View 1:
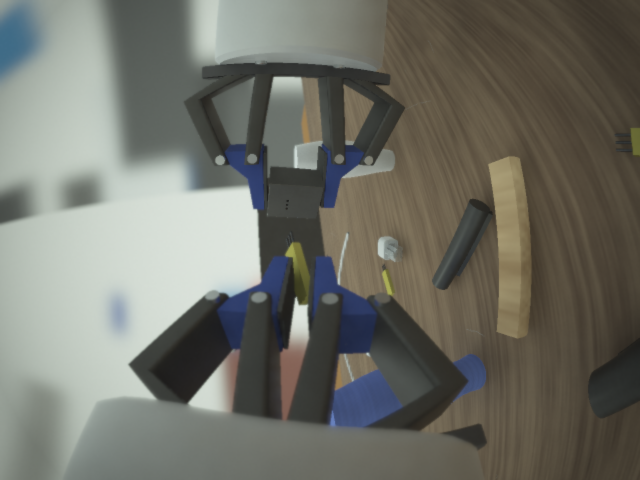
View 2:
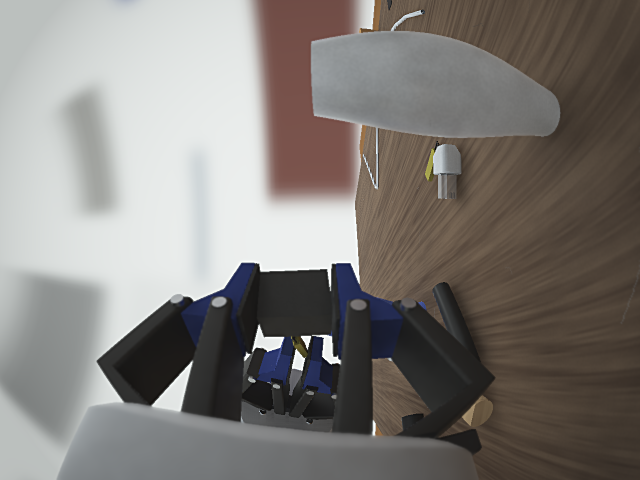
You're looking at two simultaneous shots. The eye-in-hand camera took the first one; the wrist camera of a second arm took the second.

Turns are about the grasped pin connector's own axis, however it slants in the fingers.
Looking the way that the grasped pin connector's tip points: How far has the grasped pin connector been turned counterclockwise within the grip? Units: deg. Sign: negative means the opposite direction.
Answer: -28
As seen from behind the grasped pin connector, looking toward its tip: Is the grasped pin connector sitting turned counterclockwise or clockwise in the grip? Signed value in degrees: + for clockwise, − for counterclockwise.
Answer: 28
